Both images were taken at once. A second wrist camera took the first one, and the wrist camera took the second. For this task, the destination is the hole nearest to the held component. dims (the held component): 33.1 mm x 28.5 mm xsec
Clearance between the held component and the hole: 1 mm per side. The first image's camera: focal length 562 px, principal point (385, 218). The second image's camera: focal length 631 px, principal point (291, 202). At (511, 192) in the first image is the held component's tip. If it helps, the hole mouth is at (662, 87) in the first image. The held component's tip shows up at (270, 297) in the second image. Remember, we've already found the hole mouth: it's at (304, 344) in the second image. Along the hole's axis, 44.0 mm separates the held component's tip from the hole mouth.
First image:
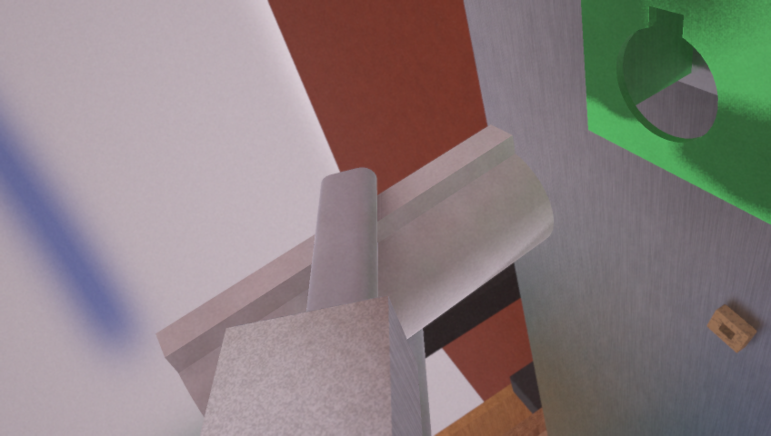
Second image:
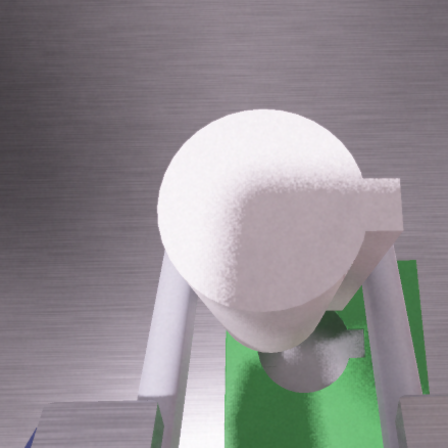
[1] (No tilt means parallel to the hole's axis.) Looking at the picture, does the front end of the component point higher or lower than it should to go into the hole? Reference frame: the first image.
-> higher

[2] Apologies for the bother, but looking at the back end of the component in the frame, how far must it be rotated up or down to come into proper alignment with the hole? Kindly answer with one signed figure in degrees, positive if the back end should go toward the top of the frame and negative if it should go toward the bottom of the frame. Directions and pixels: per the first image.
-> +3°

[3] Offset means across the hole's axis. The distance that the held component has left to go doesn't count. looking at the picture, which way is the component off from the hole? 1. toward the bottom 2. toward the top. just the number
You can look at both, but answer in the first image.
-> 1

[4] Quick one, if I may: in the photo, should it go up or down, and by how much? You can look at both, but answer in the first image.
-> Up, 3.4 mm

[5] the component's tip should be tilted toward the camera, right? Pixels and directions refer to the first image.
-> yes

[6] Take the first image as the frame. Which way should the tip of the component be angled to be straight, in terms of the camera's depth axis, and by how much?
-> Toward the camera, 5°

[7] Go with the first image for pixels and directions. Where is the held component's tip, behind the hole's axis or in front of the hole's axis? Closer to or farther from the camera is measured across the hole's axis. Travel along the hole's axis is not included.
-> behind

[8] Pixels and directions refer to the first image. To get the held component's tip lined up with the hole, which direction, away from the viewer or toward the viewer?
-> toward
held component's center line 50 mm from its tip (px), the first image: (344, 304)
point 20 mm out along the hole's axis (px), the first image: (599, 124)
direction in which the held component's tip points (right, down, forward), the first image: [0.81, -0.52, 0.27]
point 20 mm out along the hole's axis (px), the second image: (305, 332)
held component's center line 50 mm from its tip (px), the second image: (267, 258)
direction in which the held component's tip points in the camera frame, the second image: [-0.02, 0.29, 0.96]
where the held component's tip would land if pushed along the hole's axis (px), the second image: (275, 329)
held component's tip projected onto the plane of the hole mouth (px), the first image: (646, 112)
